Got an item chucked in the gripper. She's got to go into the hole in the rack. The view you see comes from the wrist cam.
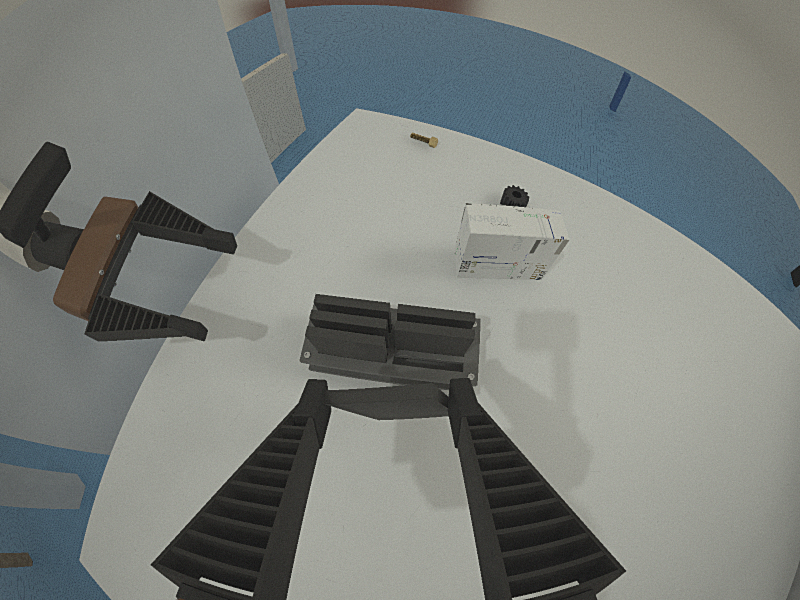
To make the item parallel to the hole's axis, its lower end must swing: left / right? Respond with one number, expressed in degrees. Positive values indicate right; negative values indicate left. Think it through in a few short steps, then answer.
Lower end at [417, 413]
50 mm back along its center line: [386, 400]
If it were straight, that would be at [423, 402]
The difference has a component of 36.9 px left
At about 2.2 px/mm, that's 36.9 / 2.2 = 16.8 mm
Its back end leans asin(16.8 / 50) = 20° that way, so its lower end points right
=> -20
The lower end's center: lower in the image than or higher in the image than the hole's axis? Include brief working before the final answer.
Lower end at [417, 413], hole at [428, 363]
Gap along the axis ≈ 27.7 mm
Pushed straight in, it lands at [415, 417]
Its miss has a component of 53.7 px down in the image
Scale that way ≈ 1.39 px/mm
Offset = 53.7 / 1.39 = 38.6 mm
=> lower
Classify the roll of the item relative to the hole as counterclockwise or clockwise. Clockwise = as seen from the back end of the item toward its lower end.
counterclockwise
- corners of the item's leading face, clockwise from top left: [379, 410], [458, 404], [459, 415], [378, 420]
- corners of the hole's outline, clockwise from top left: [393, 354], [463, 362], [462, 372], [392, 363]
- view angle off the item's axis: 18 degrees
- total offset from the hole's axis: 39.9 mm
